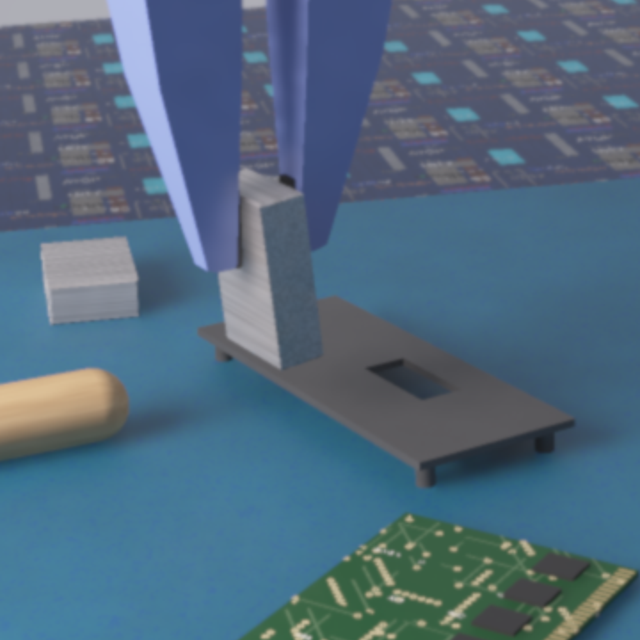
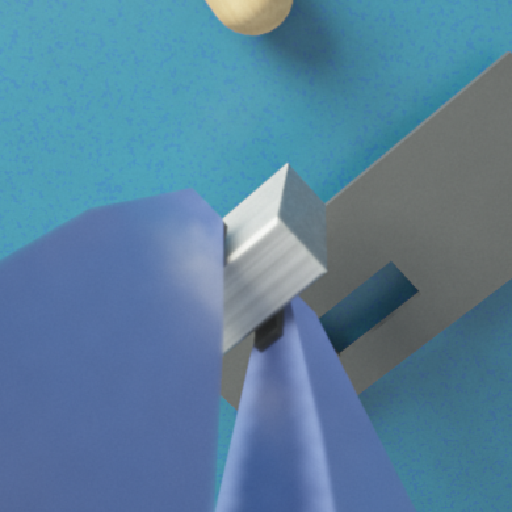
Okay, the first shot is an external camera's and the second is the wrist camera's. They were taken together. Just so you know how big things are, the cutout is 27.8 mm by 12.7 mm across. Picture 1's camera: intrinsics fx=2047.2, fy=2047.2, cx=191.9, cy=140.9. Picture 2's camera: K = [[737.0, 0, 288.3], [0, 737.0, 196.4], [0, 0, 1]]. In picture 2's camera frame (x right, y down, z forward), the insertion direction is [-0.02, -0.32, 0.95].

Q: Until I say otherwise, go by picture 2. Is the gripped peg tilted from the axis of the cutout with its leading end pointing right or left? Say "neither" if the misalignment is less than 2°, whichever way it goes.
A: right
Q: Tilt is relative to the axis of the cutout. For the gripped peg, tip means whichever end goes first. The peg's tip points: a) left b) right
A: b
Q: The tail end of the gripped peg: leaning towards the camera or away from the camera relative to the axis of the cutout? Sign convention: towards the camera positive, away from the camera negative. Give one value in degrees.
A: +4
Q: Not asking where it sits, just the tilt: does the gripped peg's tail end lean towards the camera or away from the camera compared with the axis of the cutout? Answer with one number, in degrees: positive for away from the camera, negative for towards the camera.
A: -4
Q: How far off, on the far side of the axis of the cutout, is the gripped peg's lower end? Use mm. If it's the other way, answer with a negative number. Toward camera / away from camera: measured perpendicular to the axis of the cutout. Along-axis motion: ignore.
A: -34.5
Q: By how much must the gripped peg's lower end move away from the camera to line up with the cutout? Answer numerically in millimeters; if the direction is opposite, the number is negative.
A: +34.5
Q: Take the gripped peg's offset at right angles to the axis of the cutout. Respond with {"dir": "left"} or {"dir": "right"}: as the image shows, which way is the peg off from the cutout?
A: {"dir": "left"}
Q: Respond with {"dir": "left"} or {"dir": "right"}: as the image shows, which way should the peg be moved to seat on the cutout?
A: {"dir": "right"}
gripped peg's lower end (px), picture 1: [274, 348]
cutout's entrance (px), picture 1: [412, 378]
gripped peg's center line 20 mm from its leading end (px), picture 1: [265, 275]
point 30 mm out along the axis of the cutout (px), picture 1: [409, 272]
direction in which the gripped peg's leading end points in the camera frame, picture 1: [0.13, 0.95, 0.30]
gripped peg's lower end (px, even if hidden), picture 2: [260, 222]
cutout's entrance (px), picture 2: [365, 310]
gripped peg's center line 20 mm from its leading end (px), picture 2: [252, 250]
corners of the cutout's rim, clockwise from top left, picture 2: [309, 325], [391, 260], [421, 294], [340, 357]
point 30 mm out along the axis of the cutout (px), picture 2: [380, 372]
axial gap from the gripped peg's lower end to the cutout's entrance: 17.7 mm
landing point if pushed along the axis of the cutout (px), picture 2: [261, 197]
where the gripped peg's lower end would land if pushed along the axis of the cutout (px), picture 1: [277, 412]
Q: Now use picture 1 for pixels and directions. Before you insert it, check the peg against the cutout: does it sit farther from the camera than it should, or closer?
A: Closer
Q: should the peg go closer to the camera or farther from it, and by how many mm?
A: farther from the camera, 20.7 mm
